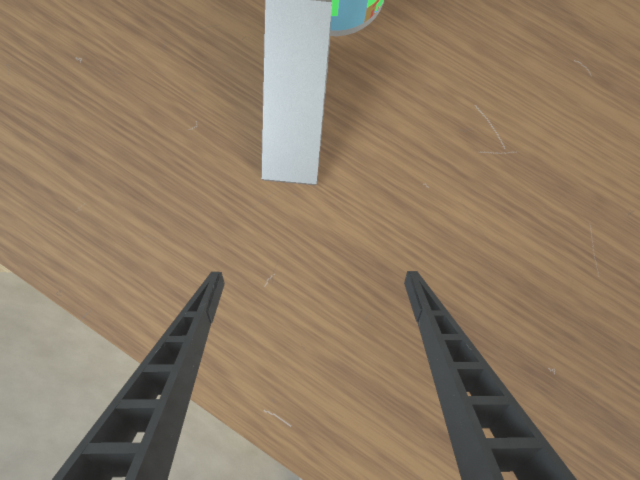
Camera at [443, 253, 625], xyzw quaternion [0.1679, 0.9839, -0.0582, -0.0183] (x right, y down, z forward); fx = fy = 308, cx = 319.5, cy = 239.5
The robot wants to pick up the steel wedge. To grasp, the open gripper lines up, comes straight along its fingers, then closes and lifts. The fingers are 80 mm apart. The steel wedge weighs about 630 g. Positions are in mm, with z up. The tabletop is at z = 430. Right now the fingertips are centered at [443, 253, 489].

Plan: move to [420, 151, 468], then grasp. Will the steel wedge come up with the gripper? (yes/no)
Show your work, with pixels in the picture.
Open fingertips: [217, 85] and [364, 86]
Their height above the table: 38 mm
Way in: clear.
Between the pads: nothing. They close 10 mm short of it.
Answer: no
